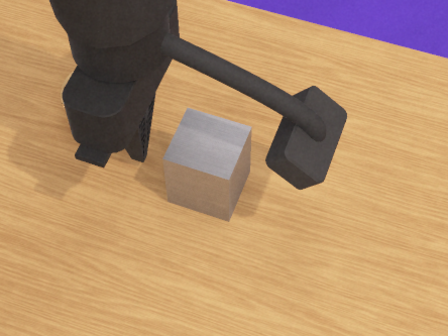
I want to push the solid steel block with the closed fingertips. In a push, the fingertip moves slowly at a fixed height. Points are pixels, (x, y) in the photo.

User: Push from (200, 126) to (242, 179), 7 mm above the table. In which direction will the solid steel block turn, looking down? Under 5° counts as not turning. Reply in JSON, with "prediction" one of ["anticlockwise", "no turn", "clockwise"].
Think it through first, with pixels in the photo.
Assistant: In the photo, it goes mostly down.
The center of mass is at (208, 165). Projected to the push's height, it's at (209, 182).
The push's line passes right of the center of mass.
Pushing down, right of the center of mass, turns it clockwise.
Answer: {"prediction": "clockwise"}
